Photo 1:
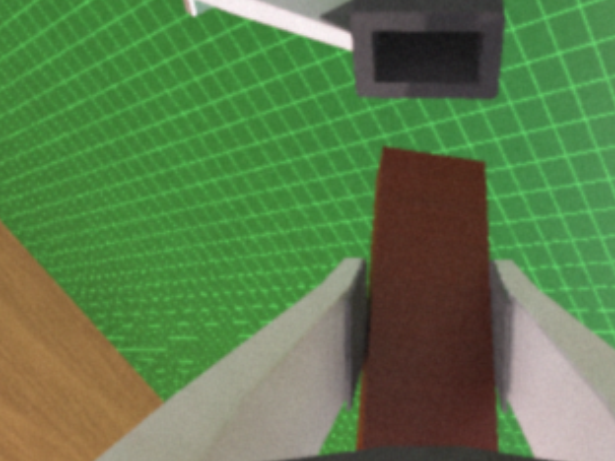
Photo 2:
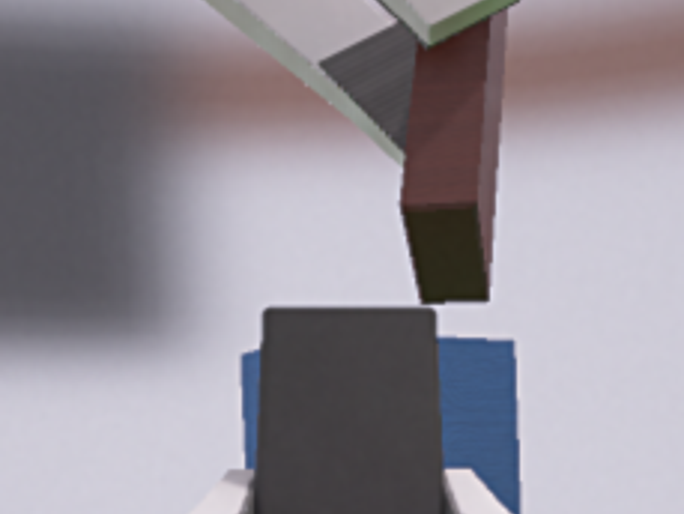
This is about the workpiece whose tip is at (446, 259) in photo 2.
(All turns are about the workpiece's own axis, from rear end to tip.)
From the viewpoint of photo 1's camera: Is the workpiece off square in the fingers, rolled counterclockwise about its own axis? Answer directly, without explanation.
No
